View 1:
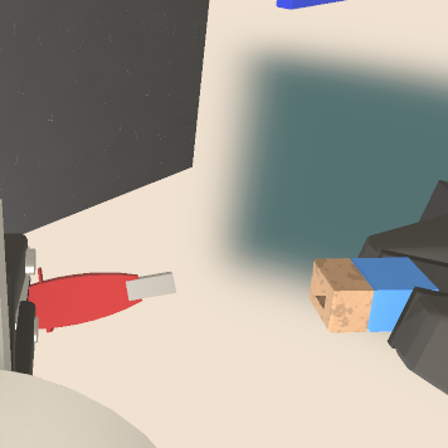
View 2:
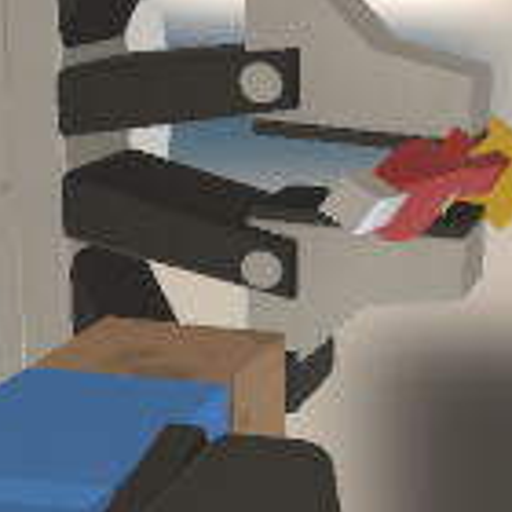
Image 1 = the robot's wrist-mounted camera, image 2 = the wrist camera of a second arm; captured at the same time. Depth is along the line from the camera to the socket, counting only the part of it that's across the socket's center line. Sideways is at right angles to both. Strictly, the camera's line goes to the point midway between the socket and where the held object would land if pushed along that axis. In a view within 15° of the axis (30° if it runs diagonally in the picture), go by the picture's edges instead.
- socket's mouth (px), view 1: (320, 294)
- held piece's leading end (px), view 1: (173, 281)
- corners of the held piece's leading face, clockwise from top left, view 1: (171, 271), (172, 273), (176, 292), (174, 289)
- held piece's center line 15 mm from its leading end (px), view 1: (108, 292)
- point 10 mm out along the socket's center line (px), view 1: (278, 295)
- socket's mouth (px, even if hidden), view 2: (200, 401)
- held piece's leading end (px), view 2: (349, 204)
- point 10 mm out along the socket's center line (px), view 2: (258, 350)
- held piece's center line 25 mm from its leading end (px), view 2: (415, 189)
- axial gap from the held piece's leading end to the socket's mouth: 34.9 mm
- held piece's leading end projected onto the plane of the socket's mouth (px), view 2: (181, 327)
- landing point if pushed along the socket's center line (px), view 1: (325, 279)

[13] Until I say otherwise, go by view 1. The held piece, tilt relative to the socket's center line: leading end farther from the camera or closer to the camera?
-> closer

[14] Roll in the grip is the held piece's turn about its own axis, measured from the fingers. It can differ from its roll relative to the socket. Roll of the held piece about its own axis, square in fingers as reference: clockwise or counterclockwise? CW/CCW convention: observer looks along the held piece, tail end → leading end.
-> counterclockwise

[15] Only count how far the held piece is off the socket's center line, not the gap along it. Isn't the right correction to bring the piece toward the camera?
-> No

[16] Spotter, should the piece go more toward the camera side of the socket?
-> No

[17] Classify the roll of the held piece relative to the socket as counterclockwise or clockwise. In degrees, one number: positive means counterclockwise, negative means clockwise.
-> 31

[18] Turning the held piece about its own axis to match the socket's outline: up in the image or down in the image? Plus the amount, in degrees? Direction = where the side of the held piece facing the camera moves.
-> 31° down

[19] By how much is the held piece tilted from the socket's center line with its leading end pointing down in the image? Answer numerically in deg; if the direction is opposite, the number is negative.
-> -8

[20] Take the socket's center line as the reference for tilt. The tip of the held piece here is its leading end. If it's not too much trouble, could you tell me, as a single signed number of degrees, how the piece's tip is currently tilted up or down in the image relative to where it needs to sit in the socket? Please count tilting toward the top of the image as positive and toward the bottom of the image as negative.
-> +8°

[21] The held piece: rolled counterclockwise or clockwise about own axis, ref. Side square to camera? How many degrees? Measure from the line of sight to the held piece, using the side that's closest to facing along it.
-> Unclear from this view: probably between 14° clockwise and 17° counterclockwise. A closer look or another angle would help.
